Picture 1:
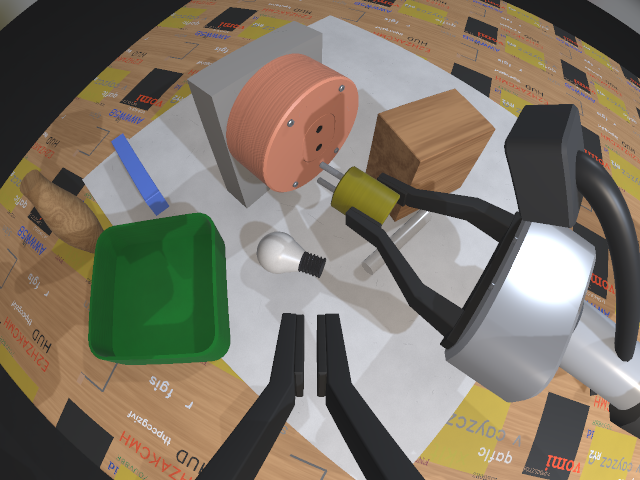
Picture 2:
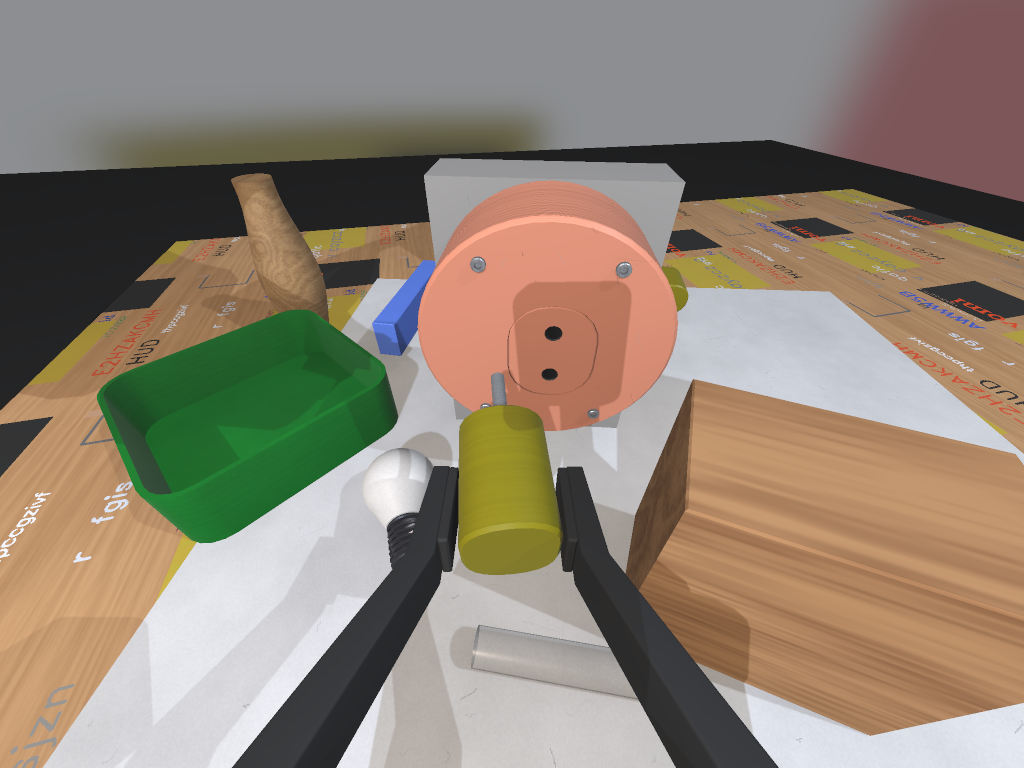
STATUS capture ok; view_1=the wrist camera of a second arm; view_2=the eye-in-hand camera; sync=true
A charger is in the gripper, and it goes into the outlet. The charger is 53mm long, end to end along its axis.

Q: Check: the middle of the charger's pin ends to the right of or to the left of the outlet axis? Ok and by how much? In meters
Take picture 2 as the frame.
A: 0.0182 m left
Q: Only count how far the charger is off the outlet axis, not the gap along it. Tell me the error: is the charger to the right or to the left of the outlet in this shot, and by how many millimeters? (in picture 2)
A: To the left, 18.2 millimeters
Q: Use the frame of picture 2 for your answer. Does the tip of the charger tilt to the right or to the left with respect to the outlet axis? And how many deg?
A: 9 degrees left
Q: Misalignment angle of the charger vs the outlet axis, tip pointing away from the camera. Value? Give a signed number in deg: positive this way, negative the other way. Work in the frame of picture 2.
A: -5
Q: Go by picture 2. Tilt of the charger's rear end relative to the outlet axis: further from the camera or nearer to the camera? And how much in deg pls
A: 5 degrees further
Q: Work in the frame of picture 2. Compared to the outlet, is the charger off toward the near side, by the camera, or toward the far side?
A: Toward the far side, 5.5 mm.
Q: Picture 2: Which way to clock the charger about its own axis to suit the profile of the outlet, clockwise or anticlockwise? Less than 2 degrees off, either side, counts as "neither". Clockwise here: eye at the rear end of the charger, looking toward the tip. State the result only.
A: neither
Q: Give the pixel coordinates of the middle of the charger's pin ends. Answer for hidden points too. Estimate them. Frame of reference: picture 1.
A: [319, 172]
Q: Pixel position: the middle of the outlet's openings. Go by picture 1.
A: [319, 138]
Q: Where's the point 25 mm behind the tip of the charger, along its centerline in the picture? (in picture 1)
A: [351, 191]
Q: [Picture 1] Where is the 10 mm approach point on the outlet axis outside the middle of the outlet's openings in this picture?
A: [329, 146]
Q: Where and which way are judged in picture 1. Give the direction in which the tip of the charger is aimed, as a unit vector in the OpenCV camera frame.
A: [-0.82, -0.55, 0.15]
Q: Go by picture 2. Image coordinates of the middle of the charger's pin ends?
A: [497, 395]
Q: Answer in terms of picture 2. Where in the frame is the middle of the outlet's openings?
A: [551, 355]
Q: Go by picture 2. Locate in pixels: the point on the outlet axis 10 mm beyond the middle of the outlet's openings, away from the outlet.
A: [551, 372]
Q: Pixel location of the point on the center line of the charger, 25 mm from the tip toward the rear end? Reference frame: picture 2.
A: [503, 456]
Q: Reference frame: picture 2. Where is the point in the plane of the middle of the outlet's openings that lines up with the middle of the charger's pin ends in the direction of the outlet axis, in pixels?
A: [502, 363]
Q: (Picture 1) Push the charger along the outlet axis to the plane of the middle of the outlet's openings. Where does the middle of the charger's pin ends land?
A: [300, 157]
